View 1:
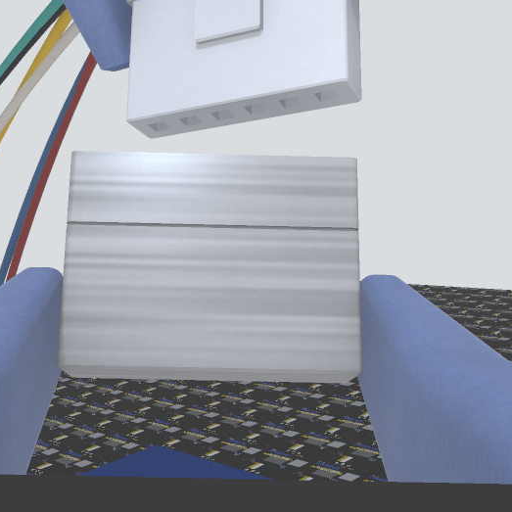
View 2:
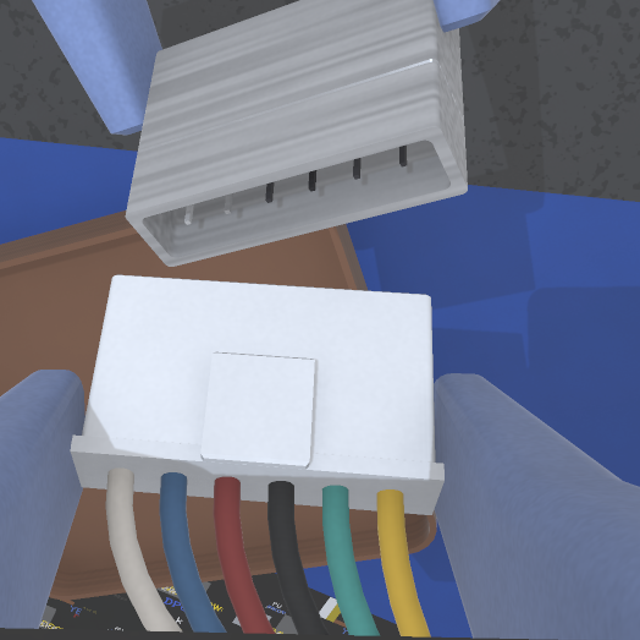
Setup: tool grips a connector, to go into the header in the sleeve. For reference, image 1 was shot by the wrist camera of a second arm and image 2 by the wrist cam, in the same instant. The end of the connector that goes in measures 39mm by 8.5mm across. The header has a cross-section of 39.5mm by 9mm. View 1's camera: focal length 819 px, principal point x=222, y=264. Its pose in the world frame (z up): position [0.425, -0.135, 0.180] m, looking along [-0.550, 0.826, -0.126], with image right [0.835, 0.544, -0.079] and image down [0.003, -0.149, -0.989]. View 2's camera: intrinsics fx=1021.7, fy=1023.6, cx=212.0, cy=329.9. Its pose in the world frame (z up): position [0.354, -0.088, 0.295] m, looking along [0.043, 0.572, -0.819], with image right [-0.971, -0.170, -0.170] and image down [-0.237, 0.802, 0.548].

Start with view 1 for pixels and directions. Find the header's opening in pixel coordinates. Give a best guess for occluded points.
x=214, y=168
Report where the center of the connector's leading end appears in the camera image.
x=239, y=112
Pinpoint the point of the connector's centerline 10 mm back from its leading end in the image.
x=240, y=56
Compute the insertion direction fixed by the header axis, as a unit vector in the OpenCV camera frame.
[-0.02, 0.97, -0.25]
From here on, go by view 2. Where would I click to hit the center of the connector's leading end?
x=269, y=303
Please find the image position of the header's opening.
x=289, y=204
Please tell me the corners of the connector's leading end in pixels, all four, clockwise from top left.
x=111, y=272, x=432, y=293, x=422, y=333, x=118, y=312
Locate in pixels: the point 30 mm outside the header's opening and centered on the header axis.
x=274, y=409
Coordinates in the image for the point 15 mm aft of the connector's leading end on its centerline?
x=260, y=407
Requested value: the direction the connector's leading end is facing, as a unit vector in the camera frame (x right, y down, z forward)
[0.10, -0.82, 0.56]
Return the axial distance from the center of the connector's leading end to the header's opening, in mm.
12
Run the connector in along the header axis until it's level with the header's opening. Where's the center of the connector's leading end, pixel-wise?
x=275, y=231
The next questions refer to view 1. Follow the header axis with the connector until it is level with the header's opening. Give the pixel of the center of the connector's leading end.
x=238, y=179
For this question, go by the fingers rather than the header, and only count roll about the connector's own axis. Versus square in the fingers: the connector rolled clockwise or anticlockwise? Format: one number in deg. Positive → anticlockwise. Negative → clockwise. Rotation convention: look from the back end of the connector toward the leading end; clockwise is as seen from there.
-0.3
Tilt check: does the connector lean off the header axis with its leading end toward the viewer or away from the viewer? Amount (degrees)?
0.0 deg
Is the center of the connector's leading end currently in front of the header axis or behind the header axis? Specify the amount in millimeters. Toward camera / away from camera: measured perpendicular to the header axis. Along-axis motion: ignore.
4 mm behind
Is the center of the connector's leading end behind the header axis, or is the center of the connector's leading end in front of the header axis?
behind
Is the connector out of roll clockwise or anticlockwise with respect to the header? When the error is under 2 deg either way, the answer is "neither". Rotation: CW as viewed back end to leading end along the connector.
clockwise
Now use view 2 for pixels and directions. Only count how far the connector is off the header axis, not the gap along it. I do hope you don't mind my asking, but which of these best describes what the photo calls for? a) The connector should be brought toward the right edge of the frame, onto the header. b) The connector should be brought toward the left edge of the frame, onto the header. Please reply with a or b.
a
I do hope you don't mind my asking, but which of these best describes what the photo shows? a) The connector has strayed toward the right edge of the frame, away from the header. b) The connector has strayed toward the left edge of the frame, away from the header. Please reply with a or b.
b
